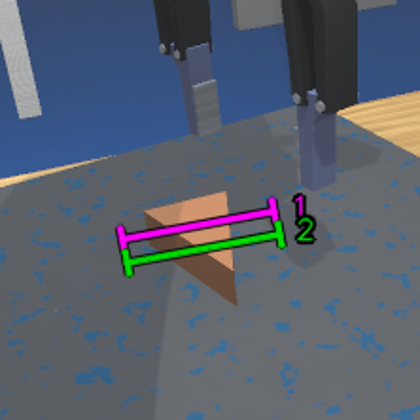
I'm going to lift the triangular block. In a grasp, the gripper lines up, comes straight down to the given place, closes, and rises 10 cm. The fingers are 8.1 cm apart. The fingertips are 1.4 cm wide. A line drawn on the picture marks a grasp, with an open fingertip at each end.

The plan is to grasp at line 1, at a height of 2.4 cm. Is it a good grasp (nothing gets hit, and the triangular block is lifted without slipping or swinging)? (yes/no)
no
